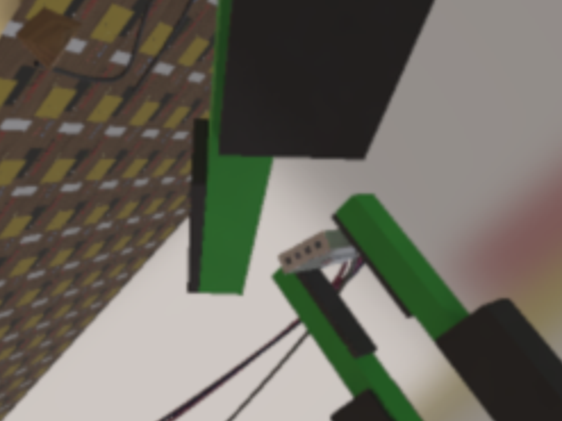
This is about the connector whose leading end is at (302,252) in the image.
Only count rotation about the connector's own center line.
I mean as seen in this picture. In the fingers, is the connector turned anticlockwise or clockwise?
Clockwise

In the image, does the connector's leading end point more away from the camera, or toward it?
Toward

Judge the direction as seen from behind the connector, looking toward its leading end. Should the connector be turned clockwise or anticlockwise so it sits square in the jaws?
Clockwise

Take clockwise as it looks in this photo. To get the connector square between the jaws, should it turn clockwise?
No

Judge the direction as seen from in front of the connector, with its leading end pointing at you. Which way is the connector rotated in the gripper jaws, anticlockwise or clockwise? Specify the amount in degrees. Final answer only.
15° clockwise
